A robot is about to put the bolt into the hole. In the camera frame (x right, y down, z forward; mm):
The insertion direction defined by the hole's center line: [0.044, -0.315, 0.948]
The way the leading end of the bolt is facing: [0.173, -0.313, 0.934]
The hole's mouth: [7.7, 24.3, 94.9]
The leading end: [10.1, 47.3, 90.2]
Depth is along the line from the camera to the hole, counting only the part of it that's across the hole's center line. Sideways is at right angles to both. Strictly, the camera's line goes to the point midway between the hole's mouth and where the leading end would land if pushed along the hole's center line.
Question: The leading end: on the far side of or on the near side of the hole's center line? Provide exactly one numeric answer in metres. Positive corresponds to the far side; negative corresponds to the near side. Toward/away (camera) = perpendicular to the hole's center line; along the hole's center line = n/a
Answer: 0.0205
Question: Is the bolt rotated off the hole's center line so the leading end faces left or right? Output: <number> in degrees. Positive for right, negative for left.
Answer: 7.4
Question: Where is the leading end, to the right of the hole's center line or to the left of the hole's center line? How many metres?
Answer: Right, 0.0012 m
